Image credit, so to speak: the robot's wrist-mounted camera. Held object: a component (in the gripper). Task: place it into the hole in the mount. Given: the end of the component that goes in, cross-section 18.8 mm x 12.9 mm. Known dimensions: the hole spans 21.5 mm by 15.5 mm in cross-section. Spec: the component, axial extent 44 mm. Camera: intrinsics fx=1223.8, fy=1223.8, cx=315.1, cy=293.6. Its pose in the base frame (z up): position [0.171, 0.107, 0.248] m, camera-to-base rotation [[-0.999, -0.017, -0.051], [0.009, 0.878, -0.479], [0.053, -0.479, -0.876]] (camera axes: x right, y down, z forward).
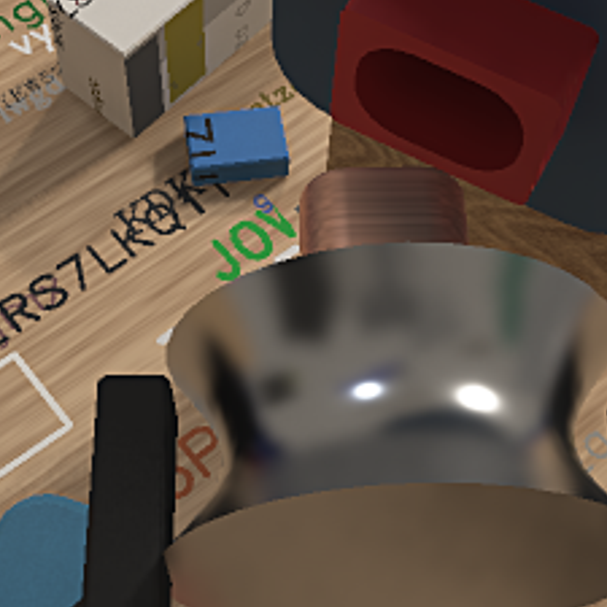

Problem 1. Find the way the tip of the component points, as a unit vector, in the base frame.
[0.01, -1.00, -0.04]

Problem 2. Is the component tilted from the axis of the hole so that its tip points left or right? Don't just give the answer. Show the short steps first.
Tip at (380, 198)
30 mm back along its center line: (396, 438)
If it were straight, that would be at (253, 409)
The difference has a component of 135.9 px right
At about 9.69 px/mm, that's 135.9 / 9.69 = 14.0 mm
Its rear end leans asin(14.0 / 30) = 28° that way, so its tip points left
Answer: left

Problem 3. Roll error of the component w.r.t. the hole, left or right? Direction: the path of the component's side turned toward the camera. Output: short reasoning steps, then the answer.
Across its tip, its midline runs from (303, 200) to (458, 197)
Matched to the hole, that would run from (303, 197) to (457, 200)
So it's rolled about 3° left
Answer: left

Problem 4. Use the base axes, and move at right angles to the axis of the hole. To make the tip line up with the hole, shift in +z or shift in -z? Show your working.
Move right ≈ 0.4 mm, along [-0.86, 0.46, -0.20]
Move away from the camera ≈ -3.6 mm, along [0.17, -0.09, -0.98]
z: 0.4 × -0.2 + -3.6 × -0.98 = 3.4 mm
Answer: +z

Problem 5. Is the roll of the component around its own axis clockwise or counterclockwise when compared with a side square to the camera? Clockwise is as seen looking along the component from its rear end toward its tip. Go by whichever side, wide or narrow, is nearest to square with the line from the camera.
clockwise

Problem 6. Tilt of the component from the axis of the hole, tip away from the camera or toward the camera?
away

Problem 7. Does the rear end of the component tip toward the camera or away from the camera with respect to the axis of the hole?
toward

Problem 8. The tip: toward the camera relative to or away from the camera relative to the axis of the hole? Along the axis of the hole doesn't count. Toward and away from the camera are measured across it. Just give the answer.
away

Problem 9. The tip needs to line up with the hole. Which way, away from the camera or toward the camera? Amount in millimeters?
3.6 mm toward
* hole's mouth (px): (437, 111)
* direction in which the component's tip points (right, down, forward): [-0.02, -0.86, 0.51]
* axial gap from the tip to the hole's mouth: 12.0 mm
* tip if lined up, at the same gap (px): (392, 186)
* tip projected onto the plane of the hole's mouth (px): (425, 125)
